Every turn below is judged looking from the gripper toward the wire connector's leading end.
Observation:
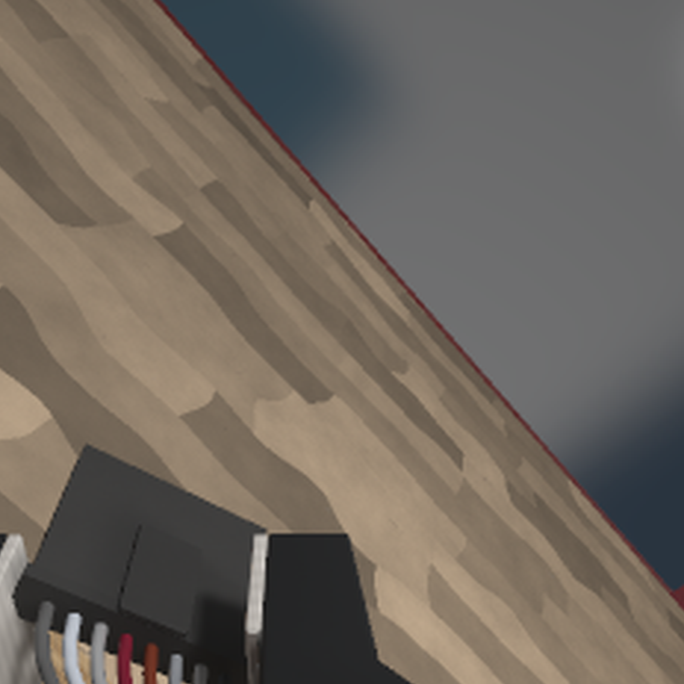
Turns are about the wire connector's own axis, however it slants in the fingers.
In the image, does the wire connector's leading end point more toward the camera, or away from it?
Away
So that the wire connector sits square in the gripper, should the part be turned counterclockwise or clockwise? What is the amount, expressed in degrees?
Counterclockwise, 31°
